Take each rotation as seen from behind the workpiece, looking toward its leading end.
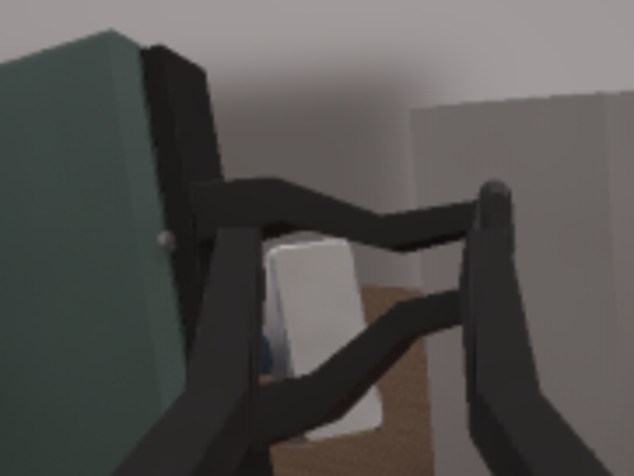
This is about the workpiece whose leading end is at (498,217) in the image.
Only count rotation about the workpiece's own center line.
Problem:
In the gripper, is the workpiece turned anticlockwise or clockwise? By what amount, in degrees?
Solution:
8 degrees anticlockwise
